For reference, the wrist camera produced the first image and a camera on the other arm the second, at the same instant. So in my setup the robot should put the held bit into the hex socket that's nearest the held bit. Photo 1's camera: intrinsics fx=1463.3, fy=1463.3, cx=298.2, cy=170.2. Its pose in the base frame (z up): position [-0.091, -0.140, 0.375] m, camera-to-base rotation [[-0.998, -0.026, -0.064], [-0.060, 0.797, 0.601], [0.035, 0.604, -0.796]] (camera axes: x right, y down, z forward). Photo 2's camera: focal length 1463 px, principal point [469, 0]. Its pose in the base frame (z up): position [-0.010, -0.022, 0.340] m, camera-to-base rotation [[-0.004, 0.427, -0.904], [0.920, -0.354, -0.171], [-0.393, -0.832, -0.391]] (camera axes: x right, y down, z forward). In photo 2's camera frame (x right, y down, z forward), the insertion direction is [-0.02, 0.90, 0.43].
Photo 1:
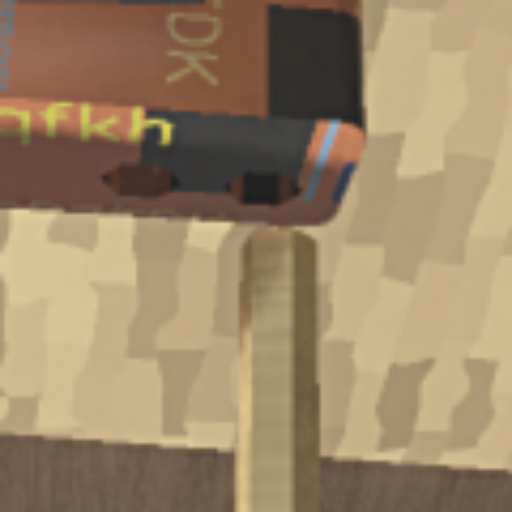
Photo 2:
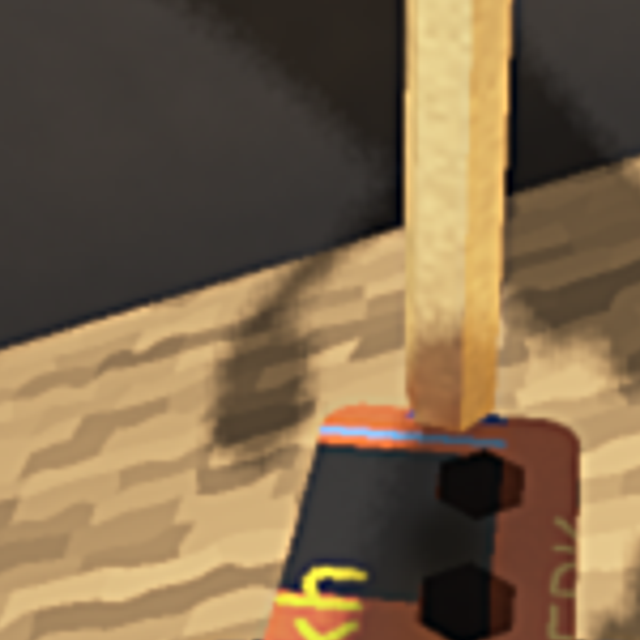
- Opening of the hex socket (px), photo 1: [263, 189]
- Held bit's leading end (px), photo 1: [278, 240]
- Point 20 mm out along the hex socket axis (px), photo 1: [262, 387]
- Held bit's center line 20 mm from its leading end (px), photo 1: [278, 450]
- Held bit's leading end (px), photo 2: [449, 404]
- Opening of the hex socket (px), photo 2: [480, 483]
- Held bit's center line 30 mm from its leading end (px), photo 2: [457, 55]
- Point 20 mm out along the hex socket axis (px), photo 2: [487, 270]
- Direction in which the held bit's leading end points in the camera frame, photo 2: [-0.02, 0.90, 0.43]
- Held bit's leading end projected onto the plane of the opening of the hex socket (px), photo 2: [448, 470]
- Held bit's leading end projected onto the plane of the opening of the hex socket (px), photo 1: [278, 177]

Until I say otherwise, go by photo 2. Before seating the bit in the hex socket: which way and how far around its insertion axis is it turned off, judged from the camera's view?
counterclockwise 19°

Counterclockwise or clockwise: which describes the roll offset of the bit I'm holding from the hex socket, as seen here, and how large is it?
Counterclockwise, 19°.

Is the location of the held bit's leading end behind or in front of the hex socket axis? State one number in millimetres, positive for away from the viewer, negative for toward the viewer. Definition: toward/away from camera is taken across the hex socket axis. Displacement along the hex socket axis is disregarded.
+1.3

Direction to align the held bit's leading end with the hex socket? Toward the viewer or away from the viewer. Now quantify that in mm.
Toward, 1.3 mm

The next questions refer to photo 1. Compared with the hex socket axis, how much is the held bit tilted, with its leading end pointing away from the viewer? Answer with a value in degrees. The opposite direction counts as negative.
0
